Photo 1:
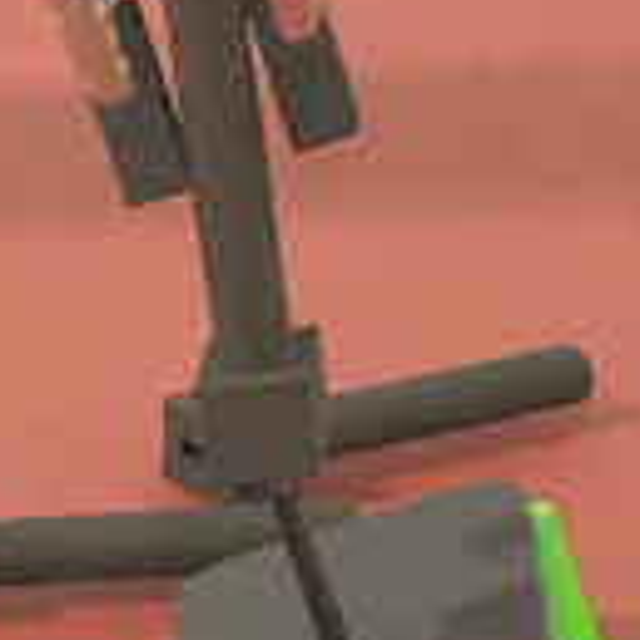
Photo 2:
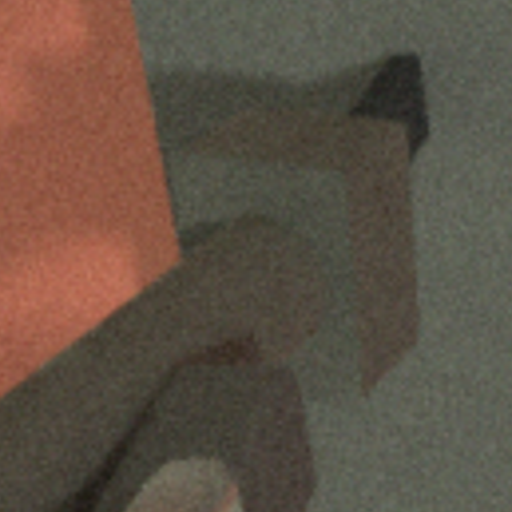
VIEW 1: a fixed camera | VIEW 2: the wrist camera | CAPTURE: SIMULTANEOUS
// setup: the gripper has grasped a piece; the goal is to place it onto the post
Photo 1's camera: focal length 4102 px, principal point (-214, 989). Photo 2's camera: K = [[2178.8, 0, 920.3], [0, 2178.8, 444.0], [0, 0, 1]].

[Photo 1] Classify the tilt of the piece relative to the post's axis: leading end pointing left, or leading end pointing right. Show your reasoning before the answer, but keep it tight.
Leading end at (270, 453)
30 mm back along its center line: (229, 175)
If it were straight, that would be at (177, 188)
The difference has a component of 53.2 px right
At about 10.12 px/mm, that's 53.2 / 10.12 = 5.3 mm
Its tail end leans asin(5.3 / 30) = 10° that way, so its leading end points left
So: Left

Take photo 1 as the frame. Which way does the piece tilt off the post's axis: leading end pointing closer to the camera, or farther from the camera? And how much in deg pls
1° farther

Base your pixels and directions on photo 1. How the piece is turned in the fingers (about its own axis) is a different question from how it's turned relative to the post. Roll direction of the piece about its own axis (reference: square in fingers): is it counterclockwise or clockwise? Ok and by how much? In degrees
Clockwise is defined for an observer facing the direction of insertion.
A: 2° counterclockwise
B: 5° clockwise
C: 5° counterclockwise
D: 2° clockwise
B

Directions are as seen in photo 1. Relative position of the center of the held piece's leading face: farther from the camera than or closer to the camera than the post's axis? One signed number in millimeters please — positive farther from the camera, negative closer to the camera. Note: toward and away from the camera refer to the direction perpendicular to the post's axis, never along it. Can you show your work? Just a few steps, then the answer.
Photo 1: leading end at (270, 453), post at (280, 487)
Photo 2: leading end at (334, 227), post at (342, 194)
Let g be the gap along the axis, d the offset away from photo 1's camera, and s the offset to the right in photo 1
s ≈ 0.2 mm
In photo 1 it looks 3.6 mm out along the axis: 0.94 g + 0.34 d = 3.6
In photo 2 it looks 0.8 mm across the axis (right is positive): 0.72 d - 0.69 s = 0.8
Solving: g = 3.4 mm, d = 1.3 mm
So: 1.3

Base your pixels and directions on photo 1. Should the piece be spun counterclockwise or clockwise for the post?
Counterclockwise

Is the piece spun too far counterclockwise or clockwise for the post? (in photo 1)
Clockwise
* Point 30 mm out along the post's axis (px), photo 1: (187, 222)
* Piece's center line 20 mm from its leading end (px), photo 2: (201, 339)
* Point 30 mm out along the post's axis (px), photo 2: (225, 364)
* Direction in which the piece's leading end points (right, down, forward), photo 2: [0.16, -0.43, 0.89]
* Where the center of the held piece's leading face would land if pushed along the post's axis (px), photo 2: (345, 210)
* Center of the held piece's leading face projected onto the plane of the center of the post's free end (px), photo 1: (280, 483)
